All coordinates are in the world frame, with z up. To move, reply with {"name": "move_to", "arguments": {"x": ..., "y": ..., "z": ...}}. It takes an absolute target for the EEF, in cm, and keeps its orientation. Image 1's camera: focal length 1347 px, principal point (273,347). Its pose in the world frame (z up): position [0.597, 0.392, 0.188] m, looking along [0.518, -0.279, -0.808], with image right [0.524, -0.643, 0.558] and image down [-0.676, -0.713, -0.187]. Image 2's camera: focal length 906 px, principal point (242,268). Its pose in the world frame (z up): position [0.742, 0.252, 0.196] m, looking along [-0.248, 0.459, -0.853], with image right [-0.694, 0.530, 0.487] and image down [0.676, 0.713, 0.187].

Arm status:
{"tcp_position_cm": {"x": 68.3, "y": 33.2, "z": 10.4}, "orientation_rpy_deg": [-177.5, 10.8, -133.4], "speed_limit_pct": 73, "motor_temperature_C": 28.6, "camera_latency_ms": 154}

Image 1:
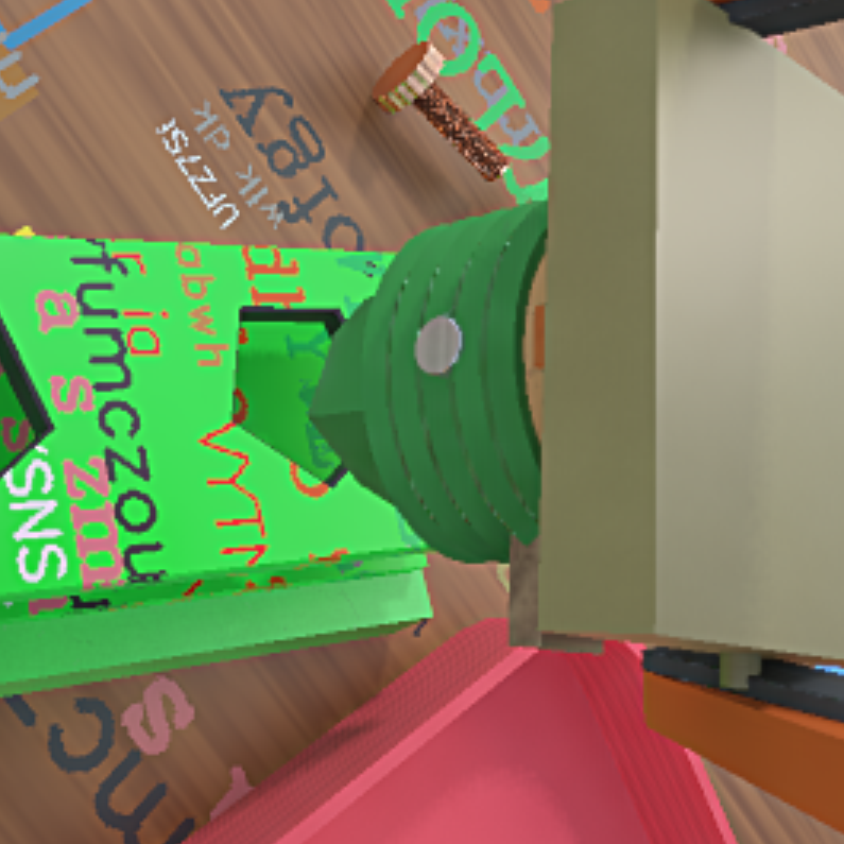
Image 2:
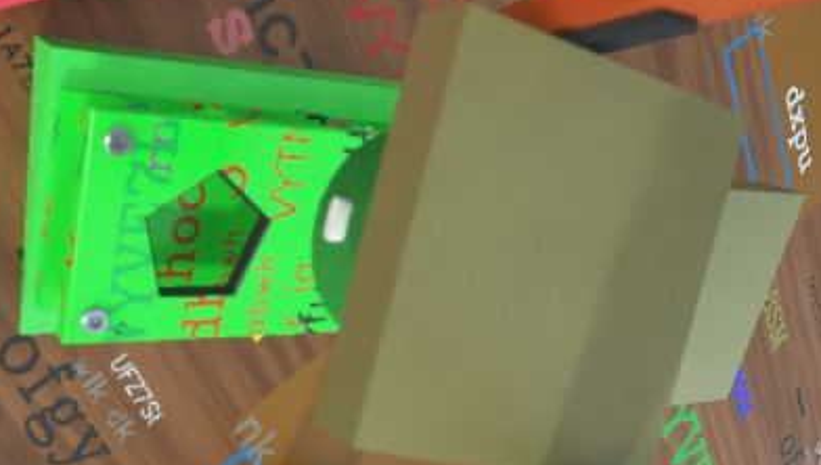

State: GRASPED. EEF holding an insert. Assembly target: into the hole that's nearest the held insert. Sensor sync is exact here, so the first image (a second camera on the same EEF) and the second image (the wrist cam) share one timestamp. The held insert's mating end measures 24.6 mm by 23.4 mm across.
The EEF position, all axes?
{"x": 68.3, "y": 33.2, "z": 10.4}
